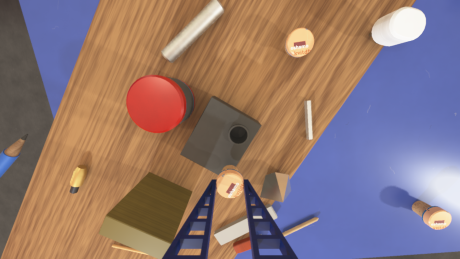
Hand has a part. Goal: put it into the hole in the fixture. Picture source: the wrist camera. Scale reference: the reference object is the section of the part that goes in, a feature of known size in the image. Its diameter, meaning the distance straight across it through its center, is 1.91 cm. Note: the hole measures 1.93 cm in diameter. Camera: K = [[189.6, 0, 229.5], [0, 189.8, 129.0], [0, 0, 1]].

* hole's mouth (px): [238, 135]
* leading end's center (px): [230, 172]
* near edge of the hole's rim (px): [238, 126]
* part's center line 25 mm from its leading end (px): [230, 184]
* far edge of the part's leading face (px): [230, 179]
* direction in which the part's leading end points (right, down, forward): [0.00, -0.25, 0.97]
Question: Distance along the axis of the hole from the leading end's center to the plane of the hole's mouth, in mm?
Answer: Hard to tell from nearly end-on: roughly 0 to 21 mm. A side view would settle it.
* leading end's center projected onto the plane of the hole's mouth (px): [230, 169]
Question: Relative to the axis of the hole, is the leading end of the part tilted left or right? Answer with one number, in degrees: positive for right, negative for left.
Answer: -0.8
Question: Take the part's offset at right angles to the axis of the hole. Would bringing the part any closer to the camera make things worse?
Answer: No
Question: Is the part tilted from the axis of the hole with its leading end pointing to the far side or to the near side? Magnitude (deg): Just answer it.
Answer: near side, 2.5°
